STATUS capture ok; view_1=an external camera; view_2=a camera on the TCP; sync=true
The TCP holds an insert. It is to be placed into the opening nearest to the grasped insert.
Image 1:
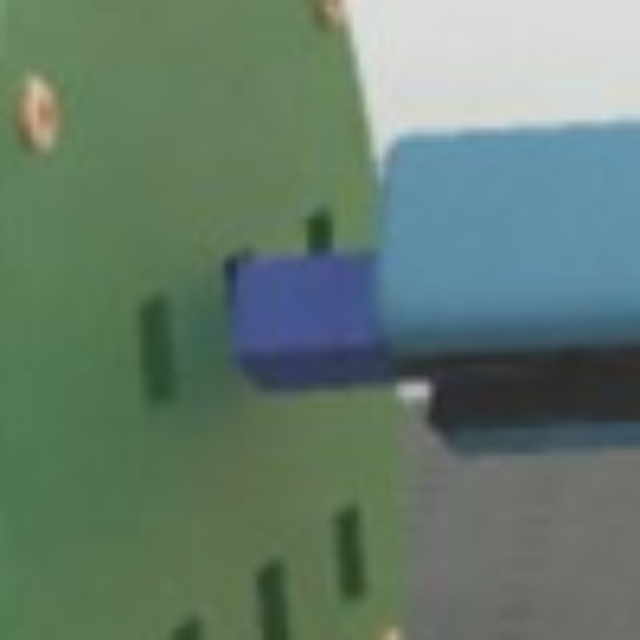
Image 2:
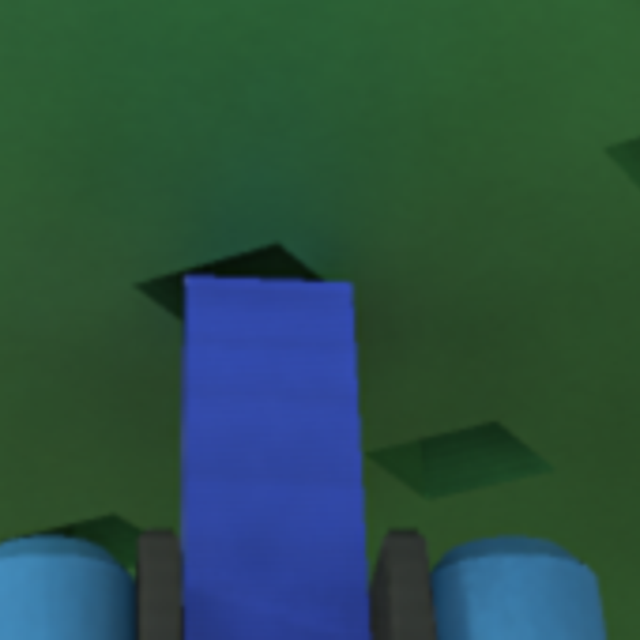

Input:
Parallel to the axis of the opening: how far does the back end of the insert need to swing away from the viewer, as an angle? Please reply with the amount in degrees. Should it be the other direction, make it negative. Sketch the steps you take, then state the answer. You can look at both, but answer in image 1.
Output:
If it were straight, the insert would be seen about 74° from end-on
It's seen about 72° from end-on
Its back end leans 74 - 72 = 2° toward the viewer, so its tip points away from the viewer
=> 2

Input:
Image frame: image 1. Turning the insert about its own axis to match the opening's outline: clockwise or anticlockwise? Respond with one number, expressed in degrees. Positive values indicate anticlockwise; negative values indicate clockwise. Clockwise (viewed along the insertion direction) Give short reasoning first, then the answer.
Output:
Across its tip, its midline runs from (246, 374) to (252, 282)
Matched to the opening, that would run from (255, 378) to (243, 277)
So it's rolled about 33° clockwise
=> 33

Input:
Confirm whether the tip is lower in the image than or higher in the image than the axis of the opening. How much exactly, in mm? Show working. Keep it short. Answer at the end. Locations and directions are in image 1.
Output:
Tip at (249, 328), opening at (243, 305)
Gap along the axis ≈ 0.4 mm
Pushed straight in, it lands at (245, 328)
Its miss has a component of 23.2 px toward the bottom of the picture
Scale that way ≈ 11.76 px/mm
Offset = 23.2 / 11.76 = 2.0 mm
=> Lower, 2.0 mm

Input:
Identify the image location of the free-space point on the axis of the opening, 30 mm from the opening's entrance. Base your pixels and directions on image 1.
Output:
(584, 286)

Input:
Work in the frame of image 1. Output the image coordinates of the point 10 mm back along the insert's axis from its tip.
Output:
(361, 320)

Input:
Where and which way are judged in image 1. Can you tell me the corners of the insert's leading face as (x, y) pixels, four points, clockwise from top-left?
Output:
(236, 260), (268, 302), (262, 395), (230, 354)

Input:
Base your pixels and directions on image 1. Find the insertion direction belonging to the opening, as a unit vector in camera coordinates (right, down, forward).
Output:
[-0.98, 0.03, 0.21]

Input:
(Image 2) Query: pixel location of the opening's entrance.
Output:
(245, 296)

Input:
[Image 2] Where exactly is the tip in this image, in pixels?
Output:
(264, 316)

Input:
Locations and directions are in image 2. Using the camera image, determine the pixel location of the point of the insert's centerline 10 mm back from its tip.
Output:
(268, 507)

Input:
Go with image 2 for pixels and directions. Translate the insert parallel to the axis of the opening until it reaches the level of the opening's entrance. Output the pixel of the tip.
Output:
(263, 310)

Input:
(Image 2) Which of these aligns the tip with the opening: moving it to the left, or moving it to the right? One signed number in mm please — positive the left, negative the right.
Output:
0.9

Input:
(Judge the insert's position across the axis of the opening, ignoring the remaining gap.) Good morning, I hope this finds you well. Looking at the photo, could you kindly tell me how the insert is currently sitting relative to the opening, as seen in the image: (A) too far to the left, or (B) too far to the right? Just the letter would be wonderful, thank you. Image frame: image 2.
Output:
B
